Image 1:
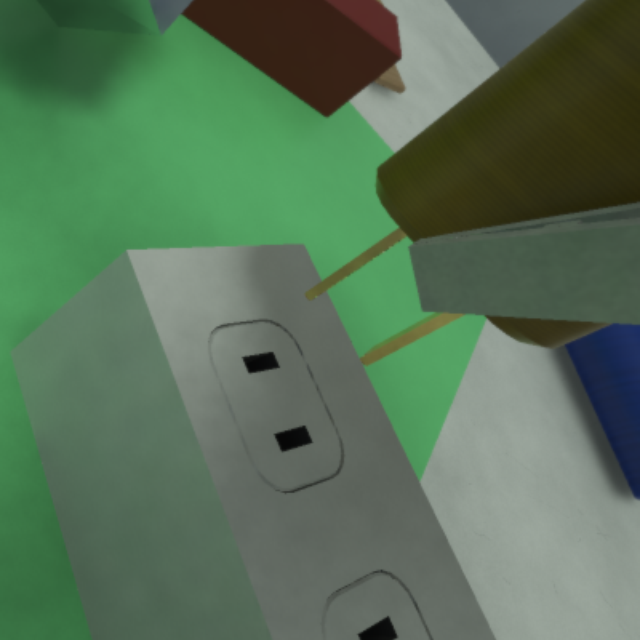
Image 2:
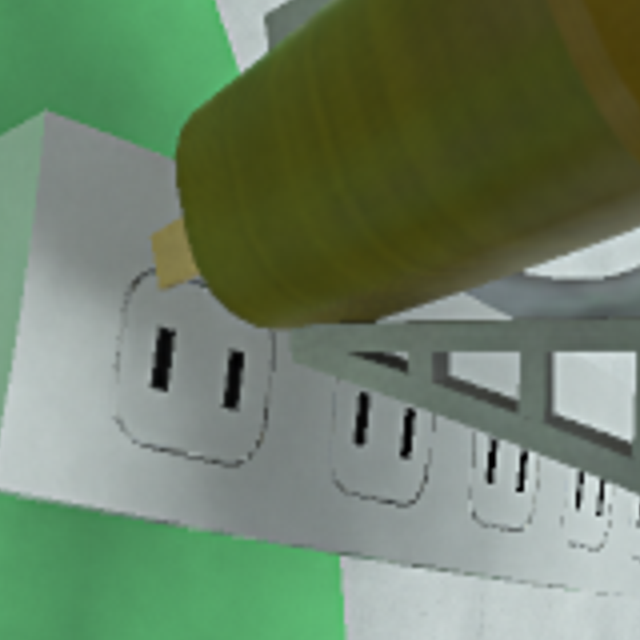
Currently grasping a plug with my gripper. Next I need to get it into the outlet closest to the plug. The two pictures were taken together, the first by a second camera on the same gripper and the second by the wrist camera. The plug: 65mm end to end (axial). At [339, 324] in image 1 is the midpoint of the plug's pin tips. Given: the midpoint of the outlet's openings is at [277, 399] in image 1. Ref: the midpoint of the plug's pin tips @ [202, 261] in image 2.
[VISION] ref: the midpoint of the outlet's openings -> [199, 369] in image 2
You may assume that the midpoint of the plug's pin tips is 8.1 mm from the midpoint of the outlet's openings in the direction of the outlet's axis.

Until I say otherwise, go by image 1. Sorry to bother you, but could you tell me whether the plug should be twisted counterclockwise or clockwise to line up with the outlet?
Clockwise
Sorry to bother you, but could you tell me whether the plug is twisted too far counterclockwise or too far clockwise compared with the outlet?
Counterclockwise
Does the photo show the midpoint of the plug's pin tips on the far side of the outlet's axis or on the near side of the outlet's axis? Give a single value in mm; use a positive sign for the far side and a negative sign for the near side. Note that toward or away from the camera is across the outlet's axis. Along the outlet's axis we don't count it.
11.5
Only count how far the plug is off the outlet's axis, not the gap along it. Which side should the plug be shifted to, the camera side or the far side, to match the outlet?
The camera side, 11.5 mm.
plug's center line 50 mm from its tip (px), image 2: [521, 91]
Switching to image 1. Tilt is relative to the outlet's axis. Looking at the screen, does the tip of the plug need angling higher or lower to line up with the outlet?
Higher
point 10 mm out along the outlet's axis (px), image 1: [333, 379]
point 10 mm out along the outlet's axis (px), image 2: [252, 365]
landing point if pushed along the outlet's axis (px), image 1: [297, 343]
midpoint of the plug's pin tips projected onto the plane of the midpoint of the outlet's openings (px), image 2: [160, 271]
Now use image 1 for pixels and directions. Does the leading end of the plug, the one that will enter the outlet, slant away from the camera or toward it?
toward
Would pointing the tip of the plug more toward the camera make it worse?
Yes
